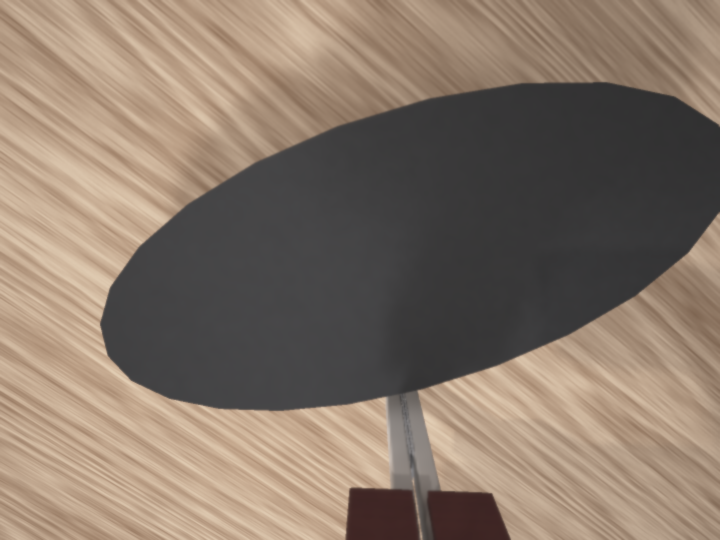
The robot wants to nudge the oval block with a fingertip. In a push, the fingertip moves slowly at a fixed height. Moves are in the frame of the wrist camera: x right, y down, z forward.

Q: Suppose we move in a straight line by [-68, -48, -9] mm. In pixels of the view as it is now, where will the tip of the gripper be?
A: [225, 275]

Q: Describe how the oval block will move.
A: It slides, and turns clockwise by about 30° (seen from above).

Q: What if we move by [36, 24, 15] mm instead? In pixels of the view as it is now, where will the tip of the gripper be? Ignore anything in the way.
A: [474, 432]

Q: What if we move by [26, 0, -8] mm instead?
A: [470, 401]

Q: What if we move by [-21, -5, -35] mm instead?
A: [343, 425]
